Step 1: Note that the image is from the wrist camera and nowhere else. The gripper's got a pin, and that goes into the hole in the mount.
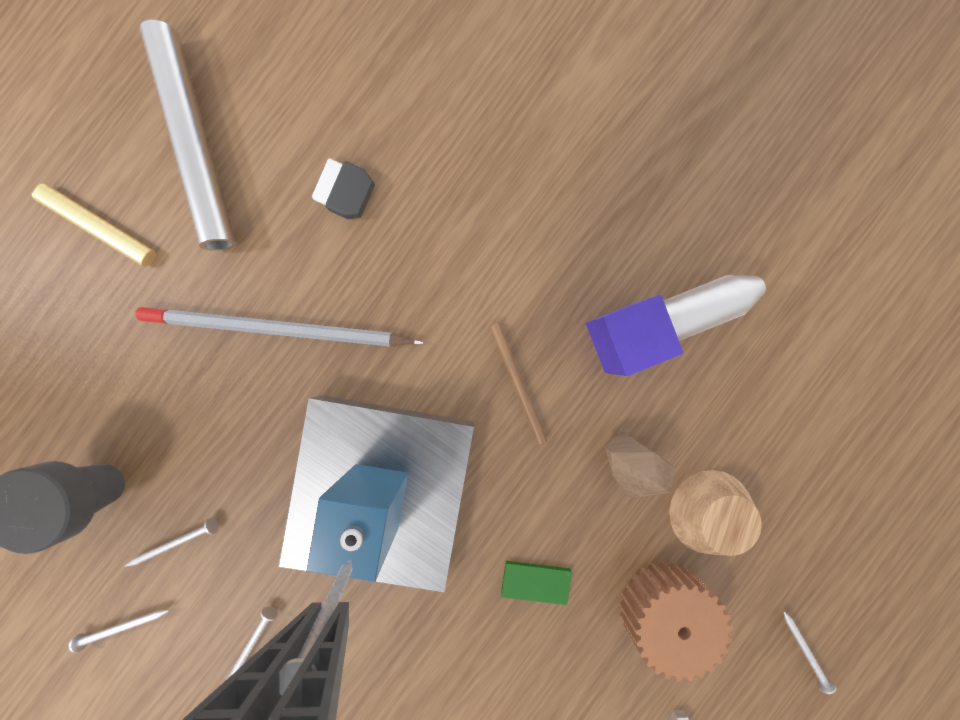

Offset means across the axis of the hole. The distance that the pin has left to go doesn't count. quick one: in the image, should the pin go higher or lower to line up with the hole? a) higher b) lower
a
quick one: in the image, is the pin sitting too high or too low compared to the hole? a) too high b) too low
b
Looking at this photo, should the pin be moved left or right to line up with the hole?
It should be moved left.
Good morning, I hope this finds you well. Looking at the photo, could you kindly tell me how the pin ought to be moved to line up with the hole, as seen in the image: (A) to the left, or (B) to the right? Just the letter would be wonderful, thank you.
A
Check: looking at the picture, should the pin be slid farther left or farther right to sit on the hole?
Farther left
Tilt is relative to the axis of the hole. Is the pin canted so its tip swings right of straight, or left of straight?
Left
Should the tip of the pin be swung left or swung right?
It should be swung right.
